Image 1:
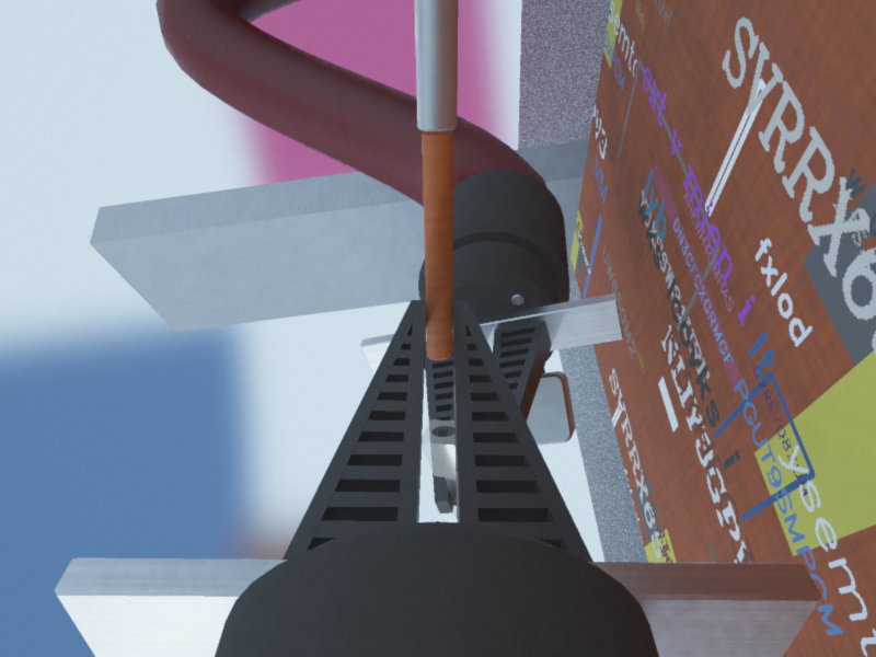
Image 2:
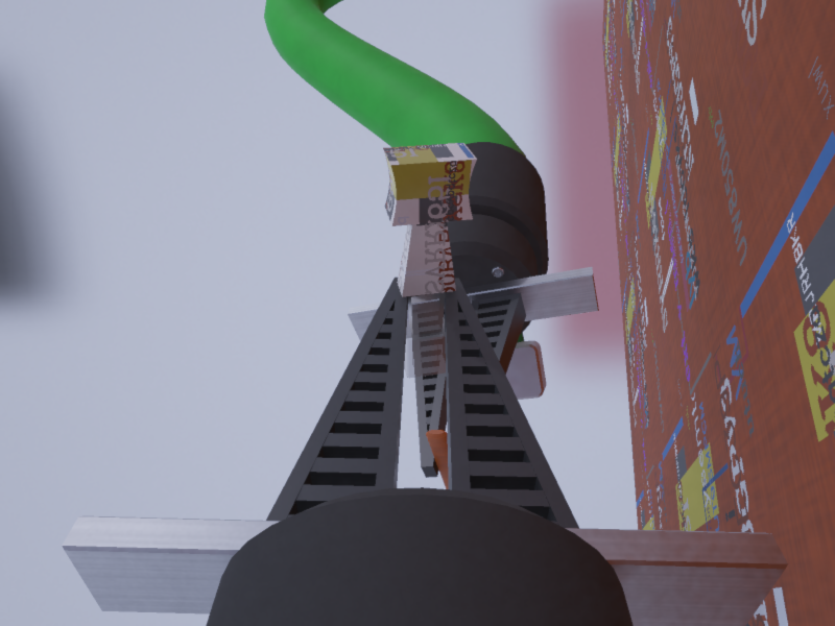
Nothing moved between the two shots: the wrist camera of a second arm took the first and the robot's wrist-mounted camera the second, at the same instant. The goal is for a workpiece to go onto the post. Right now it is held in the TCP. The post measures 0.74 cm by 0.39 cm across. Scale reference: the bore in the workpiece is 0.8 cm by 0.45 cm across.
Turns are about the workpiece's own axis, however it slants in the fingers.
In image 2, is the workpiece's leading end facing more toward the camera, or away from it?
away
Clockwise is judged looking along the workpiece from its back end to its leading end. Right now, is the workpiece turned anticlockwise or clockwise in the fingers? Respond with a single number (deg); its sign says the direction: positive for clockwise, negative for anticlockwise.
-13
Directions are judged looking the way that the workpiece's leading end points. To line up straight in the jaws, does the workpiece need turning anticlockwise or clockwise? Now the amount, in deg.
clockwise, 13°
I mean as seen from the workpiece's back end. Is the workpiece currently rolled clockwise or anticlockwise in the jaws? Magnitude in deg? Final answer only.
anticlockwise, 13°
